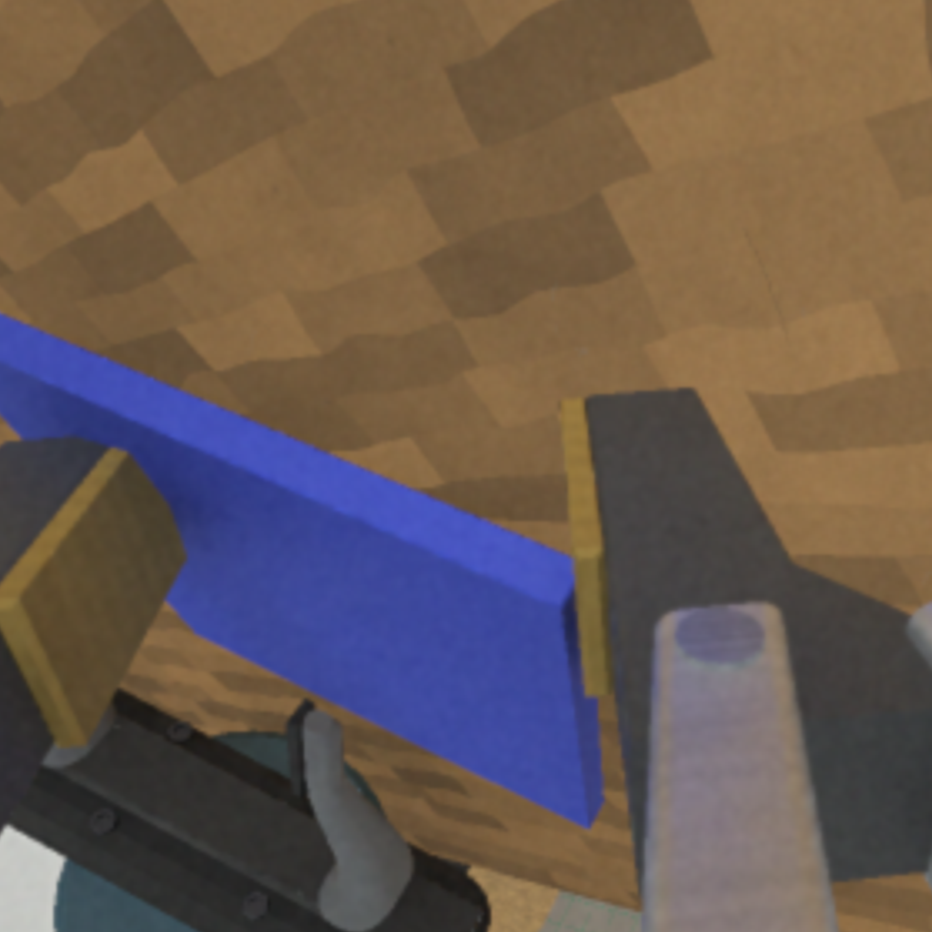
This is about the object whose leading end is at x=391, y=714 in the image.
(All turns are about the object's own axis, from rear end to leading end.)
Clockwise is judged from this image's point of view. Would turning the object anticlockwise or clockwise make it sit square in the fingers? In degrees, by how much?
anticlockwise, 32°

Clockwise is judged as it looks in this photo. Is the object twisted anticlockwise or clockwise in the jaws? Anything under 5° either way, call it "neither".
clockwise

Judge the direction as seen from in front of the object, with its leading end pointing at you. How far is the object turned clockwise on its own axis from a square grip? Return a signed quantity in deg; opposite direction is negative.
-32

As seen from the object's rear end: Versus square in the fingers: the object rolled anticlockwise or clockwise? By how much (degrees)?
clockwise, 32°
